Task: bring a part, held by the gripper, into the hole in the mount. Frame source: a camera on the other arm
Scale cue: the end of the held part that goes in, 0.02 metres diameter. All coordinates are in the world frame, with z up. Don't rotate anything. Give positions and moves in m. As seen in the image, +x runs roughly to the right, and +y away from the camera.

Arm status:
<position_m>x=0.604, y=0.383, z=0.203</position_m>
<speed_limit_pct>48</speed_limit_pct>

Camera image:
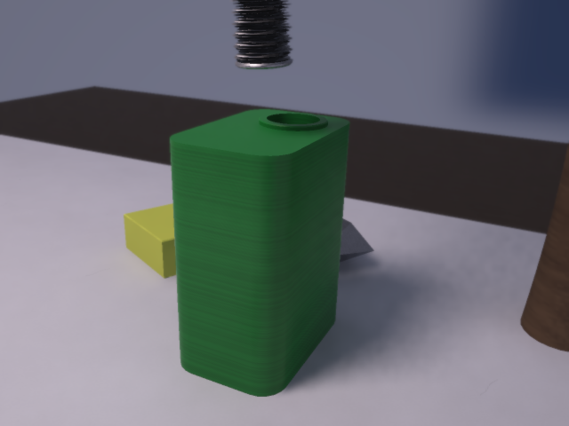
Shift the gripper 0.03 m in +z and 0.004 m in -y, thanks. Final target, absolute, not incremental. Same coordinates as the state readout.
x=0.604, y=0.379, z=0.233

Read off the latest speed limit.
48%
